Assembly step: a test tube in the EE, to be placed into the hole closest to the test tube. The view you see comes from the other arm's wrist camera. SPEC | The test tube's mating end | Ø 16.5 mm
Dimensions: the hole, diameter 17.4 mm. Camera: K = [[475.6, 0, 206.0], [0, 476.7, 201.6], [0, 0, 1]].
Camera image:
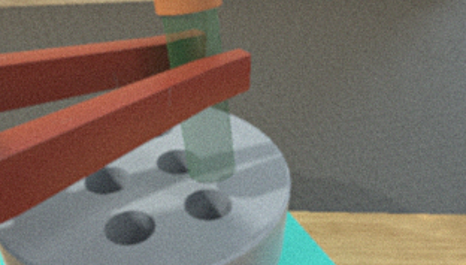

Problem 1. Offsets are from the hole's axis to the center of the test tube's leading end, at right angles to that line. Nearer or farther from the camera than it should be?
farther
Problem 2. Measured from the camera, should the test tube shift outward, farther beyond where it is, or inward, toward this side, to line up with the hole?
Inward
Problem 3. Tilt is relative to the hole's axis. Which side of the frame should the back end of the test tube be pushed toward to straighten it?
Right
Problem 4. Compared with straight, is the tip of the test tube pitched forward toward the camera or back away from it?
The tip is pitched forward toward the camera.
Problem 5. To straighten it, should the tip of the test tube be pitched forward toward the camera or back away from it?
The tip should be pitched back away from the camera.
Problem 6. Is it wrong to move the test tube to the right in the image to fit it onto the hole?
Yes
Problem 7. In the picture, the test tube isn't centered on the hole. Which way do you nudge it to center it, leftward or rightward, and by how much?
Leftward, 1.6 mm
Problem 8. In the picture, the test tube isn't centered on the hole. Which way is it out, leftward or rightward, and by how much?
Rightward, 1.6 mm
